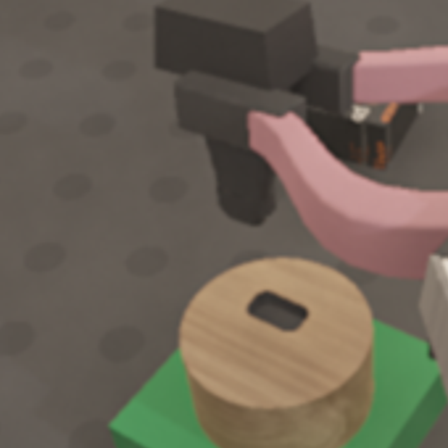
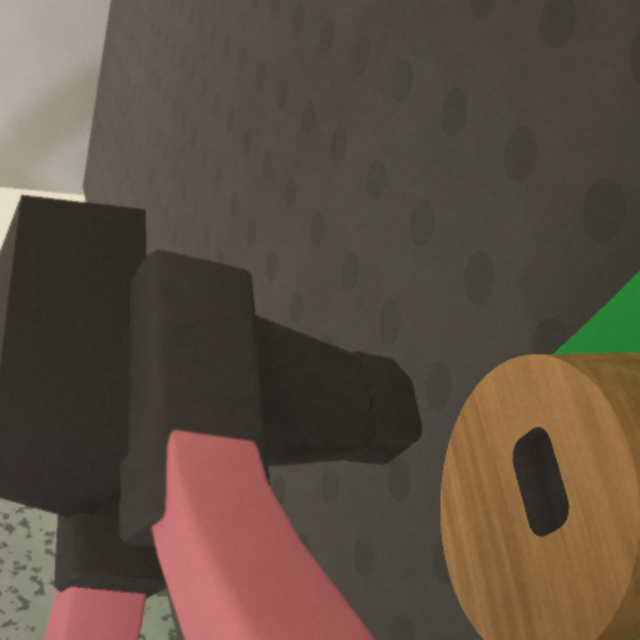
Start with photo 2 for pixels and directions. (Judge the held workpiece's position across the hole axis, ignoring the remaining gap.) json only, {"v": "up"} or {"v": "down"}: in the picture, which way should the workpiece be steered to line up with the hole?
{"v": "down"}
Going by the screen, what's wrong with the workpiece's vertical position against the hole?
It's high
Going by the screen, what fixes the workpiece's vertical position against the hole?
Bring it lower
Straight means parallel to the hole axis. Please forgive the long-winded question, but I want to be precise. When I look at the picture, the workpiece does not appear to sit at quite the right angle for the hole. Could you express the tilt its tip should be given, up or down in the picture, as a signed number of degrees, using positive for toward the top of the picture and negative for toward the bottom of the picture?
+7°
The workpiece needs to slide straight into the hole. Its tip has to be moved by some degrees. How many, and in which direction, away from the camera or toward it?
7 degrees, toward the camera.
